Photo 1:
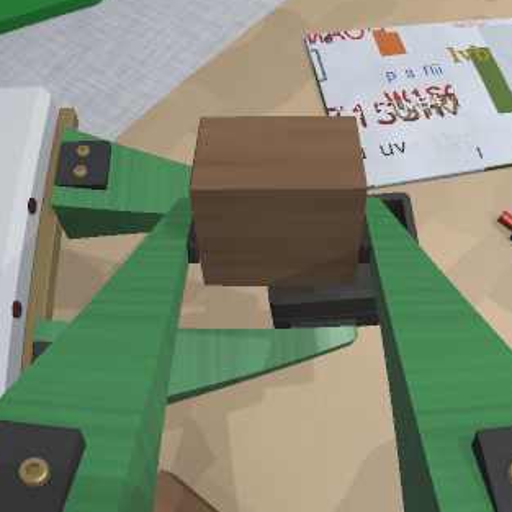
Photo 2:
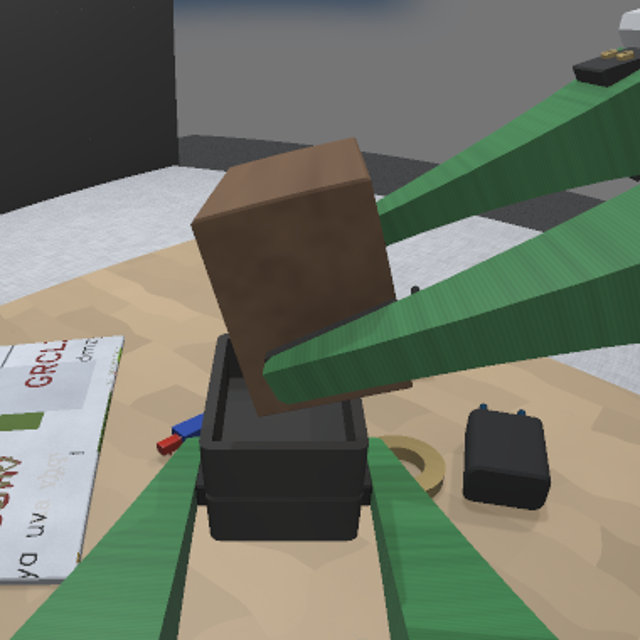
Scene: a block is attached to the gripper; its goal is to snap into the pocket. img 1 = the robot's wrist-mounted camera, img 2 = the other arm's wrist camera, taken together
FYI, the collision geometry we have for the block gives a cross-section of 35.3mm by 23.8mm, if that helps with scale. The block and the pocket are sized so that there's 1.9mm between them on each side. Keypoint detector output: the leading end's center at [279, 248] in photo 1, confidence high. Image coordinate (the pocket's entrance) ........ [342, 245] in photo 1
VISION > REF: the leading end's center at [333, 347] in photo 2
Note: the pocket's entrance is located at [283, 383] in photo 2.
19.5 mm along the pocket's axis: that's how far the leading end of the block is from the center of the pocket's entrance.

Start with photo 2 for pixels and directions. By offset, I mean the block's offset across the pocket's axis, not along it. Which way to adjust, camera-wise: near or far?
Far.

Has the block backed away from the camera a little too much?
No

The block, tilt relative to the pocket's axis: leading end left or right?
right

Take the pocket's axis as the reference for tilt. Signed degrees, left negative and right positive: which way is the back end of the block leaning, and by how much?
-15°

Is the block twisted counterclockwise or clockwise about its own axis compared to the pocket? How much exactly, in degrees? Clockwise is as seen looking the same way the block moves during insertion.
3 degrees clockwise

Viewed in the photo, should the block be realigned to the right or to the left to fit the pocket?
Left

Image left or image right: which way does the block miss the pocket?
Image right

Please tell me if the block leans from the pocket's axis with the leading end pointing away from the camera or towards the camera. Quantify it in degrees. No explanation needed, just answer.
2 degrees towards
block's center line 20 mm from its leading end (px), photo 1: [278, 190]
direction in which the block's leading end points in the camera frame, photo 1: [0.02, 0.73, 0.68]
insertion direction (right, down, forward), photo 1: [0.06, 0.52, 0.85]
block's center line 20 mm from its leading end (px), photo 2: [305, 241]
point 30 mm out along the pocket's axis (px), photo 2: [283, 253]
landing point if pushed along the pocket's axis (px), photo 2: [328, 434]
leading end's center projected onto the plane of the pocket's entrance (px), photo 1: [282, 278]

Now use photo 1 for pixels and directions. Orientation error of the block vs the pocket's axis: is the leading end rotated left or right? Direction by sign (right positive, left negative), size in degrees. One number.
-2
